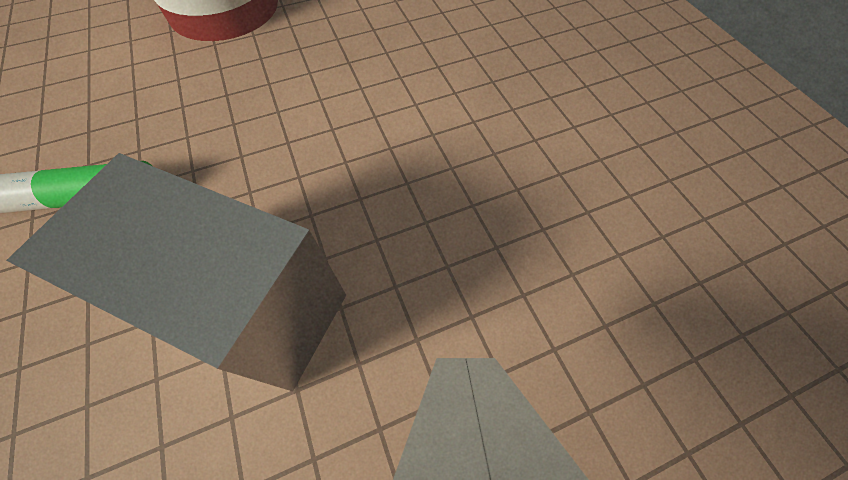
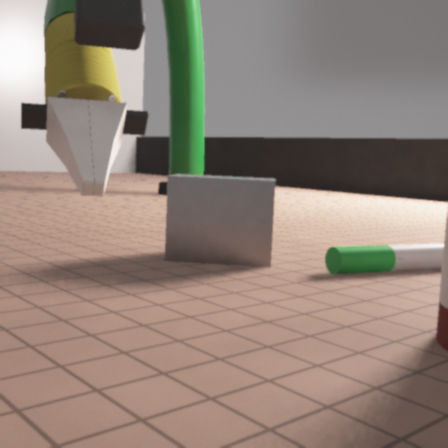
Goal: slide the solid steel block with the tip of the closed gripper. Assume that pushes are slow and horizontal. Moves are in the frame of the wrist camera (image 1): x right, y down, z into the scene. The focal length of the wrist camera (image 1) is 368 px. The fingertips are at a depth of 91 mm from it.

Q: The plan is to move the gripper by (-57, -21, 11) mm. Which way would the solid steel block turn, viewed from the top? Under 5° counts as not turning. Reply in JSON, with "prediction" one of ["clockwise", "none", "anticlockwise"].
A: {"prediction": "none"}

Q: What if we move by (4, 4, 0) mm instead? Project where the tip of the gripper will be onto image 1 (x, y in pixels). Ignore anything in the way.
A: (478, 392)

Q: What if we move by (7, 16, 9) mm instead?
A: (485, 421)

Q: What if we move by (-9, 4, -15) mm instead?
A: (430, 421)

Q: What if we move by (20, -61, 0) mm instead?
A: (544, 130)
